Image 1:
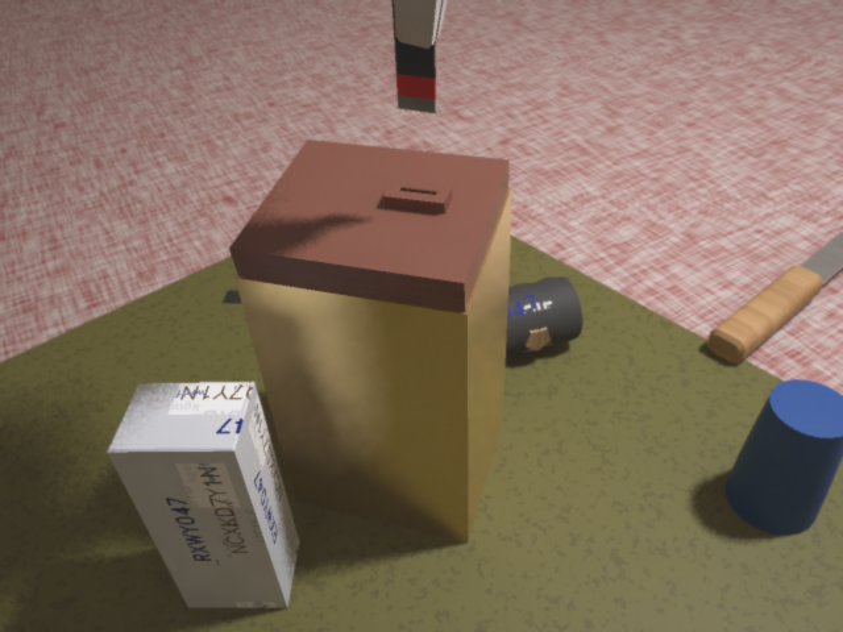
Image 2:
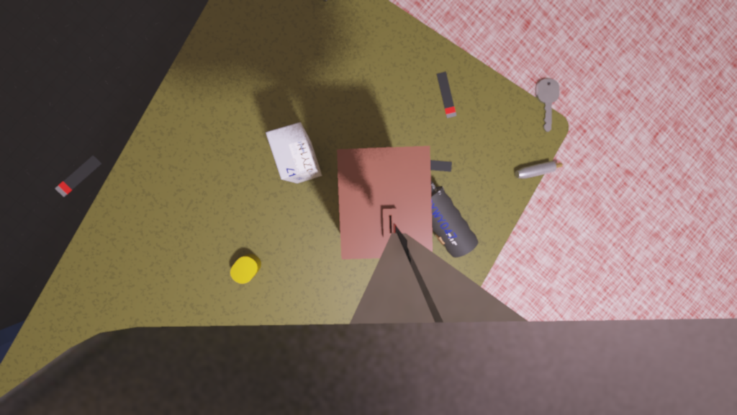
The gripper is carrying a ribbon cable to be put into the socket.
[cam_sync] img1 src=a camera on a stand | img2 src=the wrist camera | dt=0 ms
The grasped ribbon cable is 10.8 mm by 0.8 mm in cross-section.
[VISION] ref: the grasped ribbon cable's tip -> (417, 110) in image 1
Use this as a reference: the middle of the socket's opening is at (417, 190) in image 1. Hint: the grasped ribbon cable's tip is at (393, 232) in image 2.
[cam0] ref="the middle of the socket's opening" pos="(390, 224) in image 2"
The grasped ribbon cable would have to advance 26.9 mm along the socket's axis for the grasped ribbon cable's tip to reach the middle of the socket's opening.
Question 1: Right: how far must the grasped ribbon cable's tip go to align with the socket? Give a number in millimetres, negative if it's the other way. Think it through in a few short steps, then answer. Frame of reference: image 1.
Leading end at (417, 110), socket at (417, 190)
Gap along the axis ≈ 26.9 mm
Pushed straight in, it lands at (424, 191)
Its miss has a component of 6.4 px right
Scale that way ≈ 3.33 px/mm
Offset = 6.4 / 3.33 = 1.9 mm
Final answer: -1.9

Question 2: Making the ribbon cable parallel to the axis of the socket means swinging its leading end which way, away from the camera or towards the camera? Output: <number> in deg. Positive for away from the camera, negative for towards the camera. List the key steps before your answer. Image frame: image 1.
If it were straight, the ribbon cable would be seen about 61° from end-on
It's seen about 61° from end-on
Its rear end leans 61 - 61 = 0°
Final answer: 0

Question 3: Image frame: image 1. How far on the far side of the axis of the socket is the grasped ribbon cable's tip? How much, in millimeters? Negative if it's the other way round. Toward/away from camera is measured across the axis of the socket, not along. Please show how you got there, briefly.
Leading end at (417, 110), socket at (417, 190)
Gap along the axis ≈ 26.9 mm
Pushed straight in, it lands at (424, 191)
Its miss has a component of 1.6 px towards the camera
Scale that way ≈ 1.97 px/mm
Offset = 1.6 / 1.97 = 0.8 mm
Final answer: -0.8

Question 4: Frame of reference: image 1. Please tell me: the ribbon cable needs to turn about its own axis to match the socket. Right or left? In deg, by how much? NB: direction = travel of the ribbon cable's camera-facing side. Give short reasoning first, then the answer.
Across its leading end, its midline runs from (398, 107) to (436, 113)
Matched to the socket, that would run from (398, 108) to (436, 112)
So it's rolled about 2° left
Final answer: Right, 2°
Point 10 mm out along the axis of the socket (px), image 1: (415, 162)
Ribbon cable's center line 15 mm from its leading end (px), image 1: (415, 57)
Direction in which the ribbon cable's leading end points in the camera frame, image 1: [0.03, 0.70, 0.71]
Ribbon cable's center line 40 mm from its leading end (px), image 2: (403, 249)
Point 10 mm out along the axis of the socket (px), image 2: (391, 225)
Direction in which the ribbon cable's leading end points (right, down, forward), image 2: [-0.01, -0.09, 1.00]
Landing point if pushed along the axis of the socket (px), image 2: (390, 227)
